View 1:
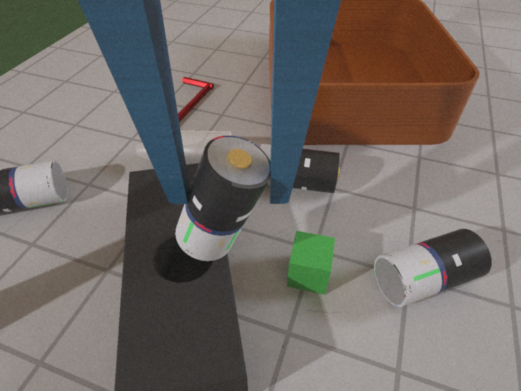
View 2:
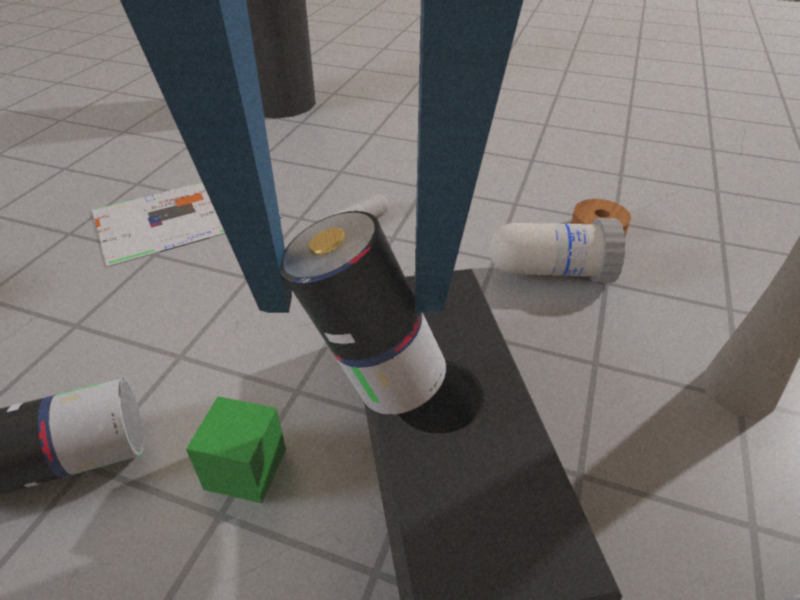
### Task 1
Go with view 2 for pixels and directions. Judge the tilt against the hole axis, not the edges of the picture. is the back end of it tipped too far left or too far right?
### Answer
left
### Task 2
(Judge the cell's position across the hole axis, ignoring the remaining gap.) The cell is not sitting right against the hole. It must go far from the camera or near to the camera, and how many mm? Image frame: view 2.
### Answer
Far from the camera, by 3.6 mm.
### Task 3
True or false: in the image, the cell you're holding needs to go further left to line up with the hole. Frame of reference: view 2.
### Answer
False
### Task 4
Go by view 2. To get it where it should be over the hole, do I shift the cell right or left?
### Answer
right
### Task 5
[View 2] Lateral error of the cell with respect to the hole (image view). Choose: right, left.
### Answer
Left
